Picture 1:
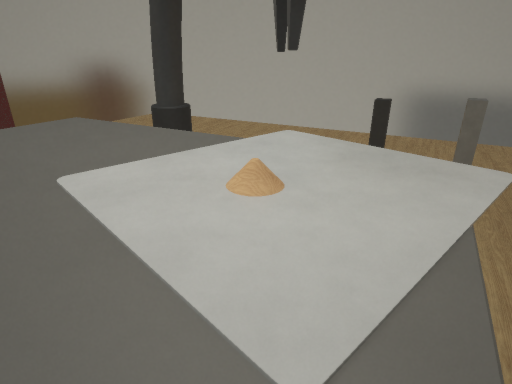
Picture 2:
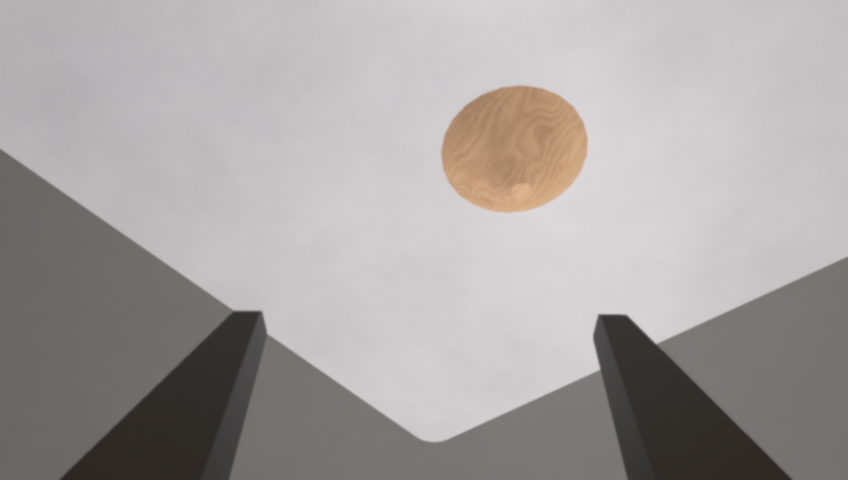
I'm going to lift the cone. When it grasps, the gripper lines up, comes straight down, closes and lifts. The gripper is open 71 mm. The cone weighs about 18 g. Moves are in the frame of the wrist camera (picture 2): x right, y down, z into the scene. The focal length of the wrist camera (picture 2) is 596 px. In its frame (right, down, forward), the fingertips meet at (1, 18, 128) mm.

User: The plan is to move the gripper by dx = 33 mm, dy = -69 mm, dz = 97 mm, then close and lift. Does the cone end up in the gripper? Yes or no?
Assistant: No

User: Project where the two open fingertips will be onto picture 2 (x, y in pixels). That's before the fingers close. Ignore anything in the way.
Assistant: (420, 102) and (608, 103)

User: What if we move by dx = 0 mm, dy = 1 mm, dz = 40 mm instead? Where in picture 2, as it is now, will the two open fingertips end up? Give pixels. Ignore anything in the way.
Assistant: (302, 306) and (554, 309)

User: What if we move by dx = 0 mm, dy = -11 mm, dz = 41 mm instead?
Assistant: (303, 261) and (553, 263)

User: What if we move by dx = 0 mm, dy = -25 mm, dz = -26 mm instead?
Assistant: (223, 193) and (640, 196)
